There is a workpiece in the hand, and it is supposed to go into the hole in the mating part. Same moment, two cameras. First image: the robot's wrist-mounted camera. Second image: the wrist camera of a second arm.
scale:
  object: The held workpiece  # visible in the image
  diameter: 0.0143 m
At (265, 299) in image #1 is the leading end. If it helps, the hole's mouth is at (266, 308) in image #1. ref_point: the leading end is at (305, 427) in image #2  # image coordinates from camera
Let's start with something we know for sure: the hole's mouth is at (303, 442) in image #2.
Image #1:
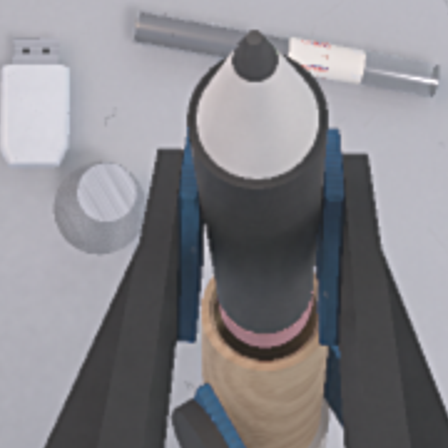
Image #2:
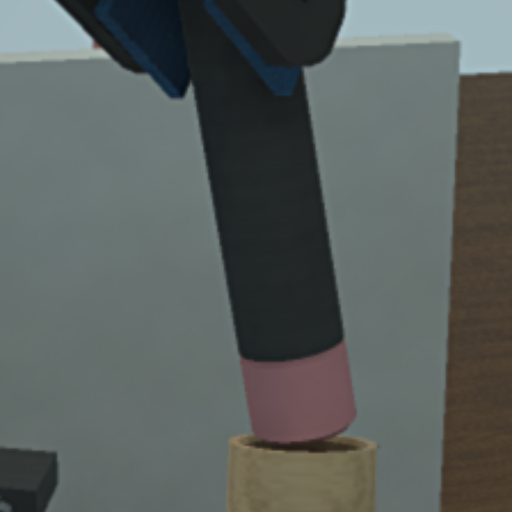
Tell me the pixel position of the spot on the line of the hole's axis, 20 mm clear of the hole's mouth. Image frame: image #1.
(268, 242)
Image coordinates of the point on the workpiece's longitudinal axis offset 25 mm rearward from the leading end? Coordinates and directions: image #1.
(264, 266)
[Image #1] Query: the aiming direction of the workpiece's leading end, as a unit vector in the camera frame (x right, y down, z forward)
[-0.01, 0.46, 0.89]
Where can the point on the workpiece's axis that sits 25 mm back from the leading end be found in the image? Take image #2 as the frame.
(276, 251)
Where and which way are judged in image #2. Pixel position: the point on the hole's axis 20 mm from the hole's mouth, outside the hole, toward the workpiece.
(308, 294)
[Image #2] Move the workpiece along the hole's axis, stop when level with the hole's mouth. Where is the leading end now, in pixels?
(304, 442)
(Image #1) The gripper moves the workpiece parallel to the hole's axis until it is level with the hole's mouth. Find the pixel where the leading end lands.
(265, 305)
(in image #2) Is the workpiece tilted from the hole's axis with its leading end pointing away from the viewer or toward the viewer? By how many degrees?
14° away
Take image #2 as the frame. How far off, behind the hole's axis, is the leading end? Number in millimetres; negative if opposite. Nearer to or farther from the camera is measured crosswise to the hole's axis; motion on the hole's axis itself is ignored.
0
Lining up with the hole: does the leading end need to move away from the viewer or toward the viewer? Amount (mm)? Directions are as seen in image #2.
0 mm
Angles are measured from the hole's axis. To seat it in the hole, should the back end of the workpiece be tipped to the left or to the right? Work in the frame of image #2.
right
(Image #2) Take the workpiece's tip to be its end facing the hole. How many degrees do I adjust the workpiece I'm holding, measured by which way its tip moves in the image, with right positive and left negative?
-11°
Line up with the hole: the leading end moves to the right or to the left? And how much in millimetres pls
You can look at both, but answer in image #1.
0 mm
